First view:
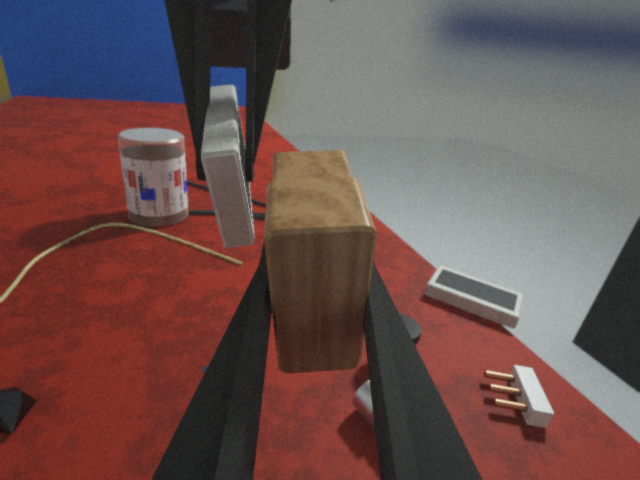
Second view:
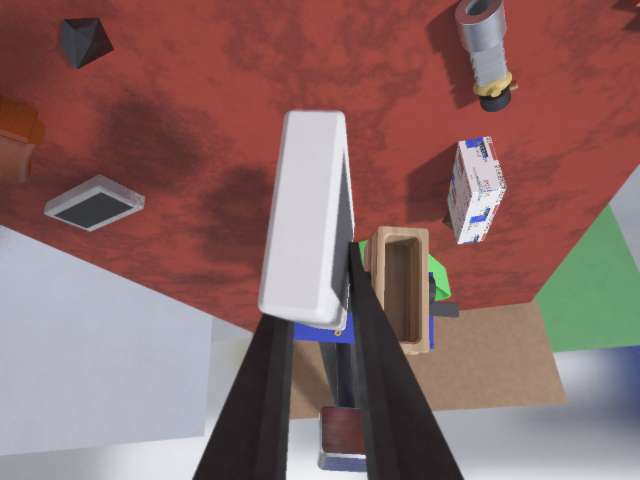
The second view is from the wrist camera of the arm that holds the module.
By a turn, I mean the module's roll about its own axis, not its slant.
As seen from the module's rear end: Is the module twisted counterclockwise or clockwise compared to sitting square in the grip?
clockwise

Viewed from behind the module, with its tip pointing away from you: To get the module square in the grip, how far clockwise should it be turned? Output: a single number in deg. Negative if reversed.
-7

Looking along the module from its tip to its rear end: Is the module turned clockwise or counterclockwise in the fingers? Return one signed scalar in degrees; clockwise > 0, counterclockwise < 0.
-7
